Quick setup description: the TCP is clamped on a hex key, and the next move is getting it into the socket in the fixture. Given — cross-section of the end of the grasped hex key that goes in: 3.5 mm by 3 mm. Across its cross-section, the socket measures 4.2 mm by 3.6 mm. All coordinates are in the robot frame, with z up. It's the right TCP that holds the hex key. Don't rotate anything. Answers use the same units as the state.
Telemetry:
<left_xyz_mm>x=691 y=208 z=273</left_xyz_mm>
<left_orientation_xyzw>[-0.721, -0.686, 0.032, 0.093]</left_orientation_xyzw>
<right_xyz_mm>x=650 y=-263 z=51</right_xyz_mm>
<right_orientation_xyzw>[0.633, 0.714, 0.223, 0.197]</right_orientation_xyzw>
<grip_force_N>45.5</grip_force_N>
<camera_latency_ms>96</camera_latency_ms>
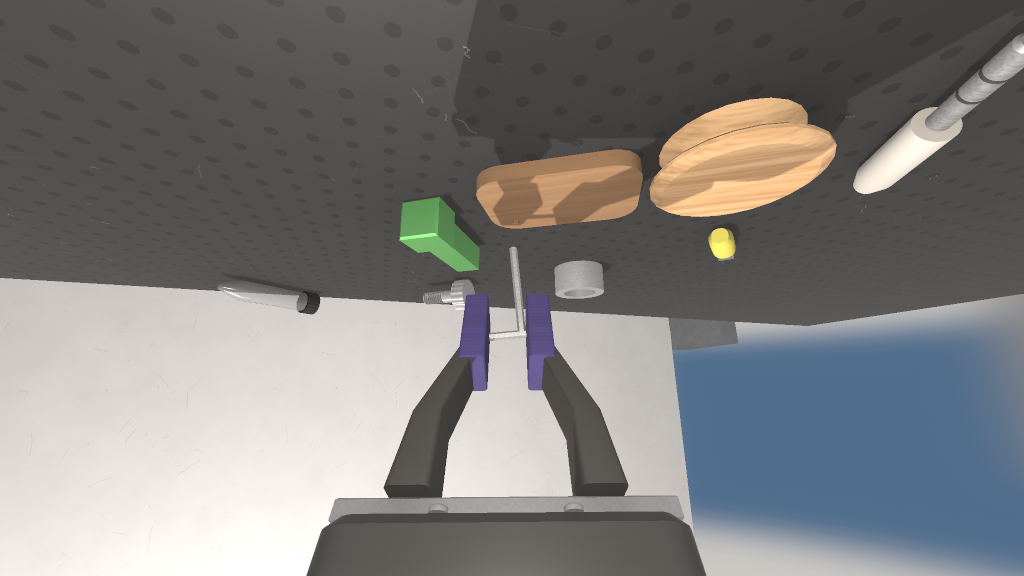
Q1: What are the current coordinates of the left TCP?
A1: x=691 y=208 z=273

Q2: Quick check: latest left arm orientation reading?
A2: [-0.721, -0.686, 0.032, 0.093]

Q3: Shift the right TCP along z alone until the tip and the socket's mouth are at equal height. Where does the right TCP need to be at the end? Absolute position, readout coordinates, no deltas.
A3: x=650 y=-263 z=37
